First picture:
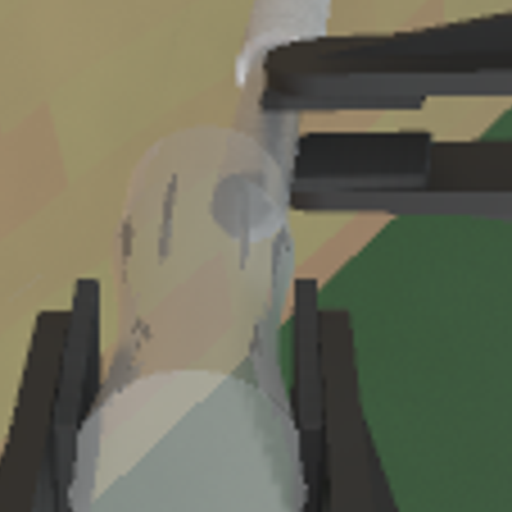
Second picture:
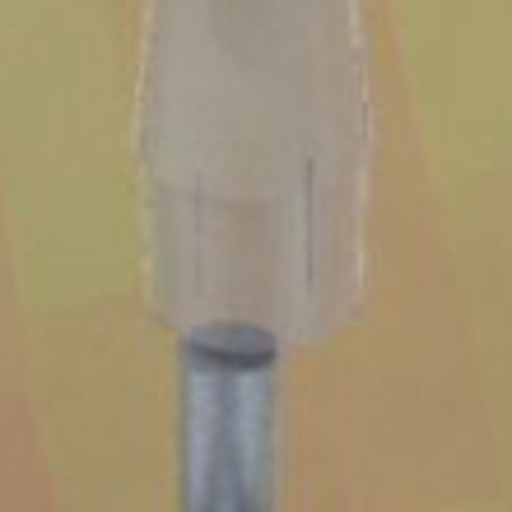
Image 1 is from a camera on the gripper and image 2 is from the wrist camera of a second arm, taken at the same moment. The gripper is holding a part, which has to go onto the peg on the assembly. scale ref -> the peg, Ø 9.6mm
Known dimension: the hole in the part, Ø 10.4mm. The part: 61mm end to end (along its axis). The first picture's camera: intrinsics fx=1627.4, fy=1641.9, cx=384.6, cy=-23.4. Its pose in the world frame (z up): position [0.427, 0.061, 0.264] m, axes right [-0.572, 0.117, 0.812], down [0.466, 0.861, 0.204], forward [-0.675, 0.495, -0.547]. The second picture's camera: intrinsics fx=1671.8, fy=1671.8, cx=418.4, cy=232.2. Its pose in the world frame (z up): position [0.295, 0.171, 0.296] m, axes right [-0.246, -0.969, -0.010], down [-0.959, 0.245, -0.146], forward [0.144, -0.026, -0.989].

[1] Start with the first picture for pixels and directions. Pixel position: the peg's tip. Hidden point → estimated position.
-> x=249, y=206
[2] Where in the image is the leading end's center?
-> x=207, y=200
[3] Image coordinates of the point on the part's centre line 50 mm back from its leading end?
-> x=193, y=411
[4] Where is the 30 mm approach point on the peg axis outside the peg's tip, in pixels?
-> x=226, y=315
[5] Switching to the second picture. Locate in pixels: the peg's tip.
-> x=226, y=347
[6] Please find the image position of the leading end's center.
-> x=254, y=291
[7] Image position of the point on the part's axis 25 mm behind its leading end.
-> x=252, y=48
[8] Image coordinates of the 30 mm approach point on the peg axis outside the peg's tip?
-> x=227, y=38
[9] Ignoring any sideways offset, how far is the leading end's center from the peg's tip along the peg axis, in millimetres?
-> 3.2 mm
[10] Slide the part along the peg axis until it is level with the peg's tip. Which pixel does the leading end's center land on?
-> x=254, y=321
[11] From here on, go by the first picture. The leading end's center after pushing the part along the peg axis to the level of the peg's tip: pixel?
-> x=209, y=190
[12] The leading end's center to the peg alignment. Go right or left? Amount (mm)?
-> Right, 5.3 mm
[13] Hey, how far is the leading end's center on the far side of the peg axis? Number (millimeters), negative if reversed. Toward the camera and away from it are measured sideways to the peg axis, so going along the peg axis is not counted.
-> -0.9
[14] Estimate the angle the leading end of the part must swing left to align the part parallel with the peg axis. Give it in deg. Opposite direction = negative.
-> -5
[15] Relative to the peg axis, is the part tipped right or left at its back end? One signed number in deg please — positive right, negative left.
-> 5
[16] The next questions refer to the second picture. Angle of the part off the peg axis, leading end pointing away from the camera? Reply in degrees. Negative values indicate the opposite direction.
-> 5
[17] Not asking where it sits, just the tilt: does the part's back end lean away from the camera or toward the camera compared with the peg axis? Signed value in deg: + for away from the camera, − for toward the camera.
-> -5
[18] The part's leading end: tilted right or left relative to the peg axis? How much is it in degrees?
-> Right, 1°
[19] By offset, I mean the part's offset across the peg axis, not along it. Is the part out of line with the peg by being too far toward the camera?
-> No
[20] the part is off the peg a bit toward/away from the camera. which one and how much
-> away, 4.8 mm
